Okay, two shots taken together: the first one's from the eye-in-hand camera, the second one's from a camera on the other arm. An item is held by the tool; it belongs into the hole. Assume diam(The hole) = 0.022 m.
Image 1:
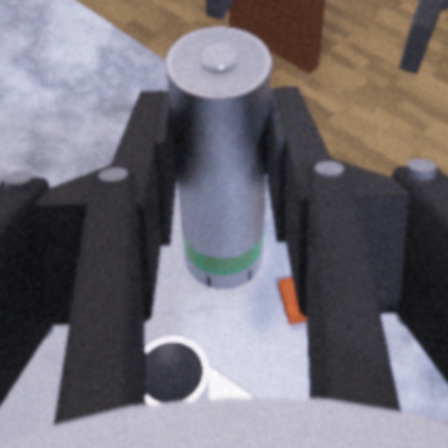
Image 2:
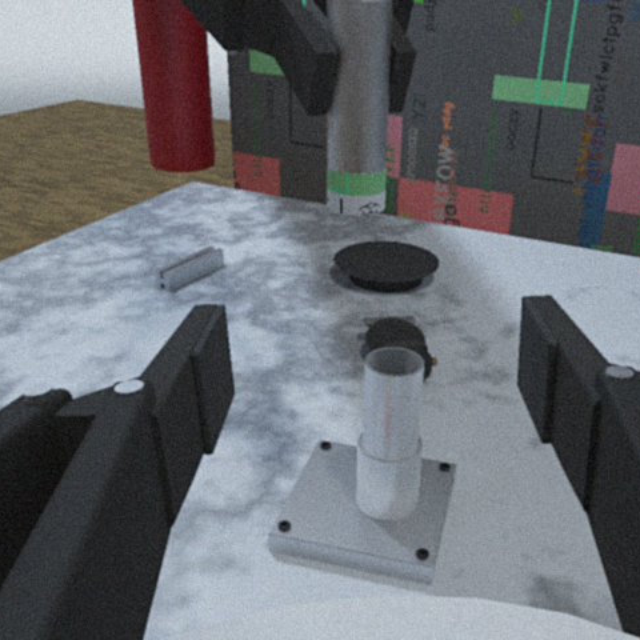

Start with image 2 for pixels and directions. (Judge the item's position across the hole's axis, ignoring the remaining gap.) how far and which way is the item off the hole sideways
17.5 mm left

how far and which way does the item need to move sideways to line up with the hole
17.5 mm right

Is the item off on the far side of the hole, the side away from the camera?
No
